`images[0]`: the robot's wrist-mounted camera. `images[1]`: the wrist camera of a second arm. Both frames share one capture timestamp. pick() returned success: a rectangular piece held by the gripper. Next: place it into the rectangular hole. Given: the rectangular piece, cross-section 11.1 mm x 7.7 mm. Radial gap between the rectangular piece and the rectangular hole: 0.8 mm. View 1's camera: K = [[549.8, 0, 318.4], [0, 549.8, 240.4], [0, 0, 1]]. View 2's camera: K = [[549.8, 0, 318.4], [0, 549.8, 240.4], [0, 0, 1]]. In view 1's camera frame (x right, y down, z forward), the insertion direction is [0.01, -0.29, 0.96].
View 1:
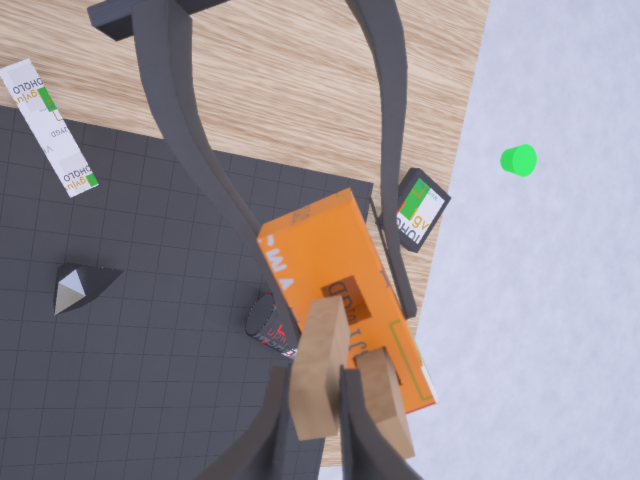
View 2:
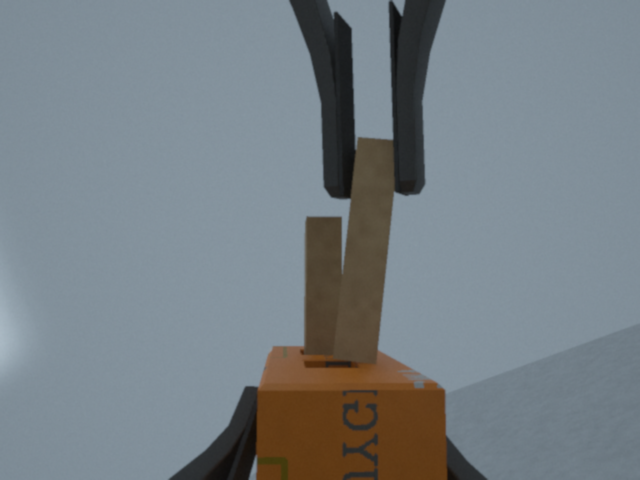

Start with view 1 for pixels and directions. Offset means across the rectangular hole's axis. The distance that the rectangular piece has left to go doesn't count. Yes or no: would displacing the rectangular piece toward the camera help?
Yes
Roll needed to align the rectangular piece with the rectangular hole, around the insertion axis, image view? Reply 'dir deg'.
ccw 10
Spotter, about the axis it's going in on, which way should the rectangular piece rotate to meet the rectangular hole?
Counterclockwise
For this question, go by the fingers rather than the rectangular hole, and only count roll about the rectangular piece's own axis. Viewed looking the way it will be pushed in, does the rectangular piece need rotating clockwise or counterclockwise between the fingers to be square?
clockwise
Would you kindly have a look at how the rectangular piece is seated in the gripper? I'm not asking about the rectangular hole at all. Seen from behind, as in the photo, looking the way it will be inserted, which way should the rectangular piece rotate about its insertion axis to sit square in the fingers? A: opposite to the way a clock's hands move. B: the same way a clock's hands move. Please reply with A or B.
B
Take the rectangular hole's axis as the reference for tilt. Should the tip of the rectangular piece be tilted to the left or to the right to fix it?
The tip should be tilted to the left.
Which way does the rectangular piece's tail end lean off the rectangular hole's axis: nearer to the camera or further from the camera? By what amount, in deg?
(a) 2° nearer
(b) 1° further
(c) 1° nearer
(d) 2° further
d
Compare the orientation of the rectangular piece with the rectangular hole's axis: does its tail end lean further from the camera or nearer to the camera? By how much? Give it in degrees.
Further, 2°
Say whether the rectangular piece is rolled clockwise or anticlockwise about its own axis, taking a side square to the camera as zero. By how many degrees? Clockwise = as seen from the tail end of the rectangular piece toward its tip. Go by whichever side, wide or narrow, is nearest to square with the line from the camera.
Anticlockwise, 24°
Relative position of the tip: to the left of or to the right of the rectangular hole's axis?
Left
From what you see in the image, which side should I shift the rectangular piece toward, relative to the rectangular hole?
The right
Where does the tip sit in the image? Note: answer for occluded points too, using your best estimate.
x=331, y=316
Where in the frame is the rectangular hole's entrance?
x=345, y=303
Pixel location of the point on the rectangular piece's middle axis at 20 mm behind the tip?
x=323, y=357
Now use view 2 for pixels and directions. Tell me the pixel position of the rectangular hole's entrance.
x=330, y=363
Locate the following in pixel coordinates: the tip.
x=355, y=358
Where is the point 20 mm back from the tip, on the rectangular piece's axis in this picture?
x=367, y=252
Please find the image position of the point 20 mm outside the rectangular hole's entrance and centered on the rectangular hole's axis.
x=330, y=253
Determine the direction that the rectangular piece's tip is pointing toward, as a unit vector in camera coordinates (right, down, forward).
[-0.12, 0.99, -0.11]
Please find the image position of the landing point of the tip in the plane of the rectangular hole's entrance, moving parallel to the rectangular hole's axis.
x=355, y=362
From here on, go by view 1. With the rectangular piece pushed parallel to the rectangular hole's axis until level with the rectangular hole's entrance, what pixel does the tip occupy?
x=331, y=315
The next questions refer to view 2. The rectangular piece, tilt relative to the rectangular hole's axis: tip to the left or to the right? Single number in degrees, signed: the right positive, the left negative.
-6
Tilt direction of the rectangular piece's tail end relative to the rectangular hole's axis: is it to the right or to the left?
Right
